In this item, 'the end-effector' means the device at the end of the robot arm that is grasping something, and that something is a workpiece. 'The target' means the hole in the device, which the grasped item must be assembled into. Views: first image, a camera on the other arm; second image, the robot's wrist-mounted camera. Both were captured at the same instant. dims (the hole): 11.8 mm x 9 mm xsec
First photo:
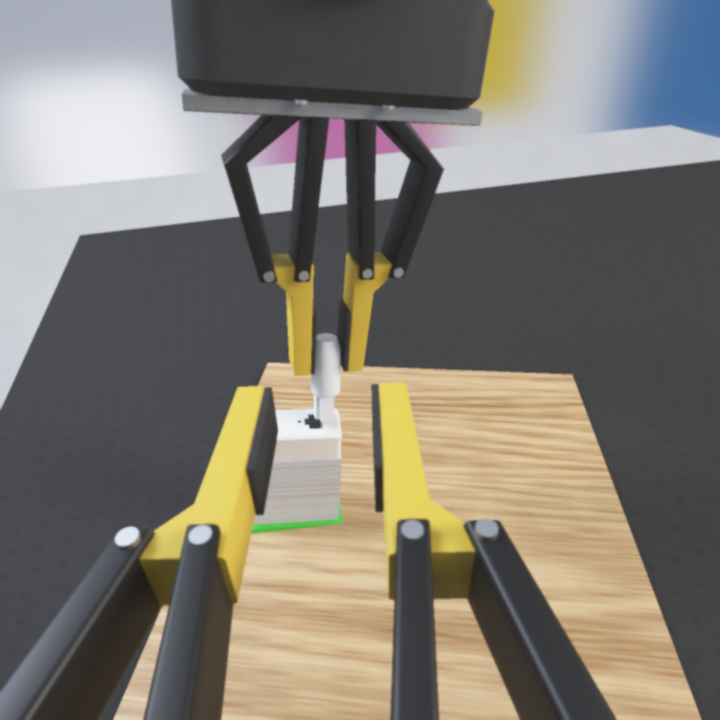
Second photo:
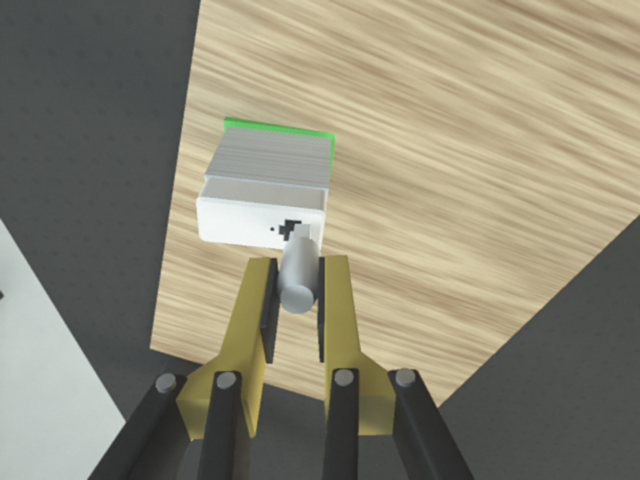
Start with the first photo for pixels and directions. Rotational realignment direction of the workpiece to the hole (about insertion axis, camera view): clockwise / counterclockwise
clockwise
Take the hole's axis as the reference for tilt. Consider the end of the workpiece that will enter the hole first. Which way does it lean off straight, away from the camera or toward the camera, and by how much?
Toward the camera, 11°
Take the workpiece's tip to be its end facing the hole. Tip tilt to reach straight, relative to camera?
11° away from the camera.
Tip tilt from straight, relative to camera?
11° toward the camera.
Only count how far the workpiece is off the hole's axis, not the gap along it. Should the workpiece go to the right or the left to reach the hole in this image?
The left
